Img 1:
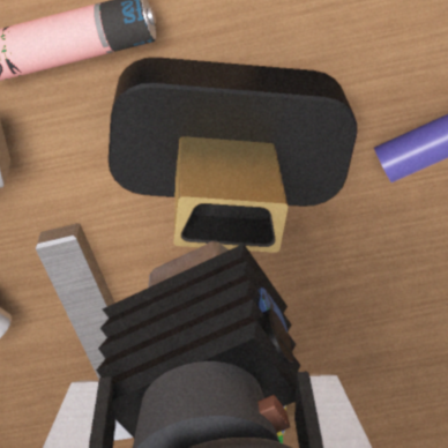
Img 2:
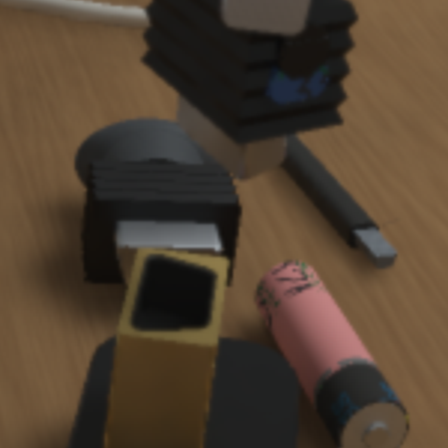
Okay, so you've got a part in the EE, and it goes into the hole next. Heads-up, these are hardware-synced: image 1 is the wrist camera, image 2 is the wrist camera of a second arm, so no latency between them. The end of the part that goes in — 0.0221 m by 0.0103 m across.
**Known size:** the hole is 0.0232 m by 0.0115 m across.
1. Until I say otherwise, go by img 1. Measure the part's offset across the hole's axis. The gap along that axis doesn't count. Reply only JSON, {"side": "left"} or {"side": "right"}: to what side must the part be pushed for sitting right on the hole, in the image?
{"side": "right"}
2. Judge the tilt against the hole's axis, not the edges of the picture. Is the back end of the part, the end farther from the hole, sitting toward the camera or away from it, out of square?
Away from it
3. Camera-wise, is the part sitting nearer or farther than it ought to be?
nearer
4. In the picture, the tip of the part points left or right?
left
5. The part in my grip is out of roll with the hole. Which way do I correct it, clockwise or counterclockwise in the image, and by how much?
Clockwise, by 35°.
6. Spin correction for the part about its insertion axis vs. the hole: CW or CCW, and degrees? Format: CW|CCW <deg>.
CW 35
